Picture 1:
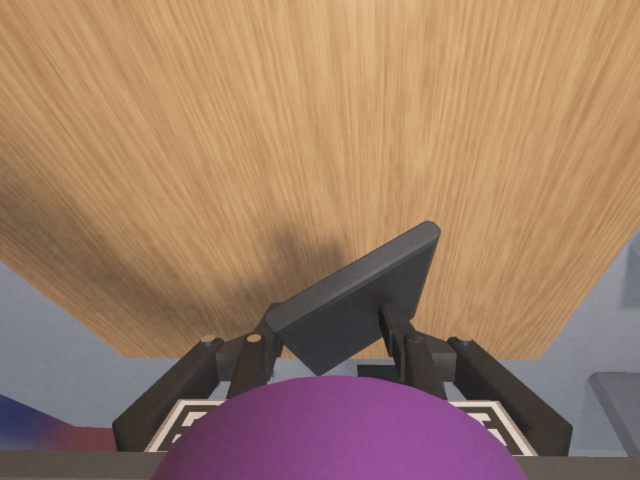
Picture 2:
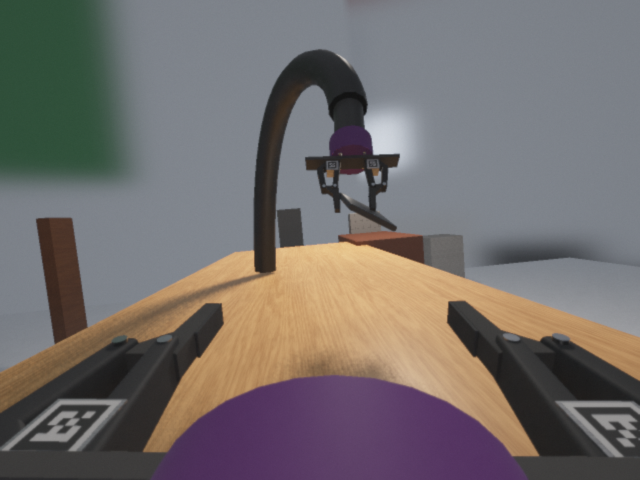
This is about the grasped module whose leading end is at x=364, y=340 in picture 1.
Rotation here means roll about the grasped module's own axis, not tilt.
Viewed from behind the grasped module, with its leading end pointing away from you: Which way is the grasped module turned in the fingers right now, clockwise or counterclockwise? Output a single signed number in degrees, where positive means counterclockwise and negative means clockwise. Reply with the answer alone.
+29

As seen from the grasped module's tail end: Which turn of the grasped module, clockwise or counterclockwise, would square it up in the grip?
Clockwise

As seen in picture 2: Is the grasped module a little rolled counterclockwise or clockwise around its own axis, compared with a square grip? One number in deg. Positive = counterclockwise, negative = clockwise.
-29

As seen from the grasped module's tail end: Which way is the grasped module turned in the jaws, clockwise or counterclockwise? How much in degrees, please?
29° counterclockwise
